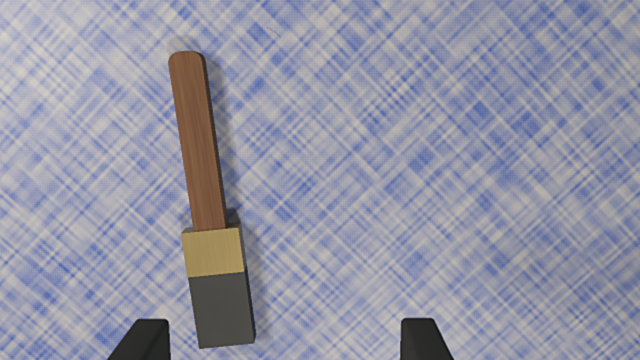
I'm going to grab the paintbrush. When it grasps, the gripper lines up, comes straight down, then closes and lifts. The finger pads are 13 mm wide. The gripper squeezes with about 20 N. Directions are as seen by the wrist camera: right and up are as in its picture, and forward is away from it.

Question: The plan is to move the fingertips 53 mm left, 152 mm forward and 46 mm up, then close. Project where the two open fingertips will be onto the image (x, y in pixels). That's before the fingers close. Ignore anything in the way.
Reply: (150, 178) and (263, 178)

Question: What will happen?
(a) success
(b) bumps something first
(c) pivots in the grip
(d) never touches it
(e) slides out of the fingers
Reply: d
